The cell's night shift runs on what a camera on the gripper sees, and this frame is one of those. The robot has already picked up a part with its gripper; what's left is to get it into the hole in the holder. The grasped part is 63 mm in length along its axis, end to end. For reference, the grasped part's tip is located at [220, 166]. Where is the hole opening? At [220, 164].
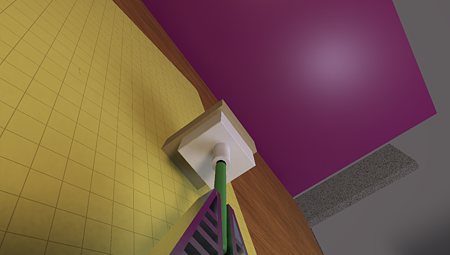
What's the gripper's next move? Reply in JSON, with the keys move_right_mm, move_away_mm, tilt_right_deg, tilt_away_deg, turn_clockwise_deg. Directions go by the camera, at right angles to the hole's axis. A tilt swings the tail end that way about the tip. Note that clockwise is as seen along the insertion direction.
{"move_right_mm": 0.0, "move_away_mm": 0.0, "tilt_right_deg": 0, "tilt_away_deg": 0, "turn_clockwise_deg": 0}
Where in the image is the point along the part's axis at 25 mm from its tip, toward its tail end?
[220, 189]
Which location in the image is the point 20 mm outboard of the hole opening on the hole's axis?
[220, 182]
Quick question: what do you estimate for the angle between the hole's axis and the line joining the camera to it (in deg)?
27 deg
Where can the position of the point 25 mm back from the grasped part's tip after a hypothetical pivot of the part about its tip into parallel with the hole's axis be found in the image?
[220, 189]
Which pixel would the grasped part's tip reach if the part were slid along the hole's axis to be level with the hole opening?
[220, 164]
